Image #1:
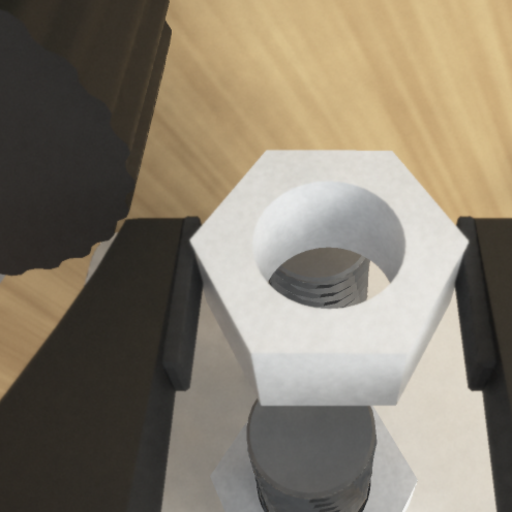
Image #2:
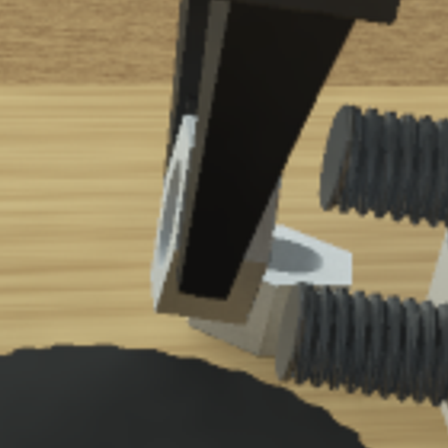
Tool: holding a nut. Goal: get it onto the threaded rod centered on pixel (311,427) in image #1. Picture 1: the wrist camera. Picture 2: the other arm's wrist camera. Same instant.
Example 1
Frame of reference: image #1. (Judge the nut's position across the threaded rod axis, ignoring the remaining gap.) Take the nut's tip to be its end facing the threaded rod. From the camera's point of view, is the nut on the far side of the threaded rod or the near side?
The far side

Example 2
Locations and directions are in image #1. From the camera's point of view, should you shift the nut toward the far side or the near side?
The near side

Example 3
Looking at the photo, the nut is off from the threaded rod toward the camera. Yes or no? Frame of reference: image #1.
No

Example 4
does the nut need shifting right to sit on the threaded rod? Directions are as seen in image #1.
no

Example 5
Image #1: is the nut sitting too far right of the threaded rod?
yes

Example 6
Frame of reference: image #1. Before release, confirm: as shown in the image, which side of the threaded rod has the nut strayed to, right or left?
Right
